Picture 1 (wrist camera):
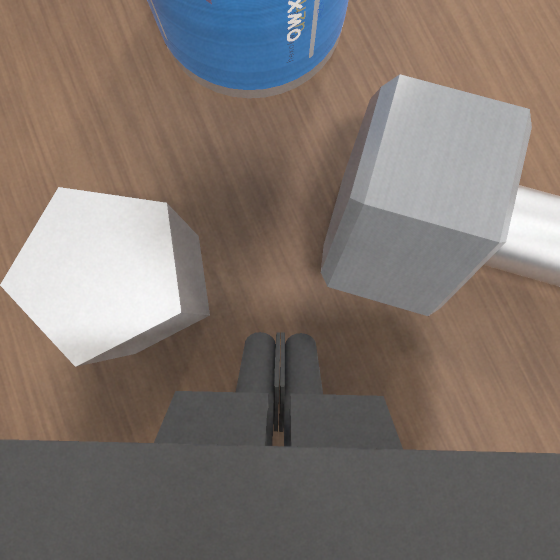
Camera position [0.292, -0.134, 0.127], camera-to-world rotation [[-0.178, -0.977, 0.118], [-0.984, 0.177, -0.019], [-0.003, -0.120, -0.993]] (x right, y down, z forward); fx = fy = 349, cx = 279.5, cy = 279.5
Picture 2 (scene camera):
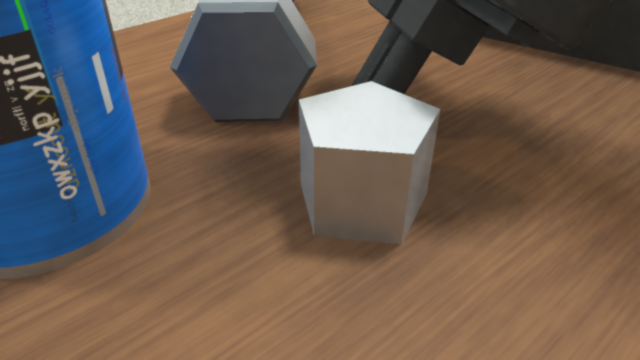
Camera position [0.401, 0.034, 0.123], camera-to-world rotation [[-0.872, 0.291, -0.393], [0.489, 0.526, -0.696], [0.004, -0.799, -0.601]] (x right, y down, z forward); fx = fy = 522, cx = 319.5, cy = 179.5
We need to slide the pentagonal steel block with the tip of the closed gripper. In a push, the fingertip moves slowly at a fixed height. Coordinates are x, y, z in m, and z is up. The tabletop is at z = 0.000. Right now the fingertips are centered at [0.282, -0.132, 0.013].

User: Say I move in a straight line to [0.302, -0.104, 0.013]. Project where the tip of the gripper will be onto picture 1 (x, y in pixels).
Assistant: [185, 306]

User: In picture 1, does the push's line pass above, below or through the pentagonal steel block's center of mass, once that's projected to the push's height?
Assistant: Through it

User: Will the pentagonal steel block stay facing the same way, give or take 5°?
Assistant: Yes

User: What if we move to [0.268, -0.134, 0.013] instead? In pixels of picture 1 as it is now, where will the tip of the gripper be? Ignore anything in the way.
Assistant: [296, 396]

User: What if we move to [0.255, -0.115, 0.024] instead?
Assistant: [236, 463]

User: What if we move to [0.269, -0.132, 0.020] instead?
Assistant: [288, 400]

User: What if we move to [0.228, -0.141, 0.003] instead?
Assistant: [336, 510]

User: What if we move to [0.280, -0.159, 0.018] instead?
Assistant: [368, 344]

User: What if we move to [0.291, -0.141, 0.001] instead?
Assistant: [300, 320]
